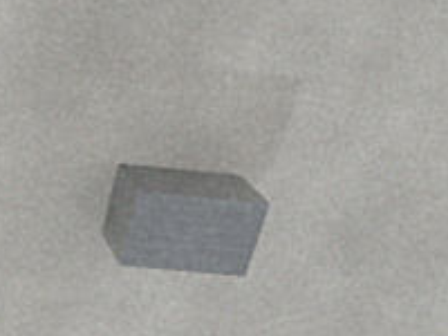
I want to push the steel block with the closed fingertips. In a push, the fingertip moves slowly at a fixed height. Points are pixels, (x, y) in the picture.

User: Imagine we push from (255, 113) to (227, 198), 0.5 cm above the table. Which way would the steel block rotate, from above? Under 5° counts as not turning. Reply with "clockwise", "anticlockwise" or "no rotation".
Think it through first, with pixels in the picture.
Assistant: In the picture, it goes mostly down.
The center of mass is at (180, 219). Projected to the push's height, it's at (174, 210).
The push's line passes right of the center of mass.
Pushing down, right of the center of mass, turns it clockwise.
Answer: clockwise
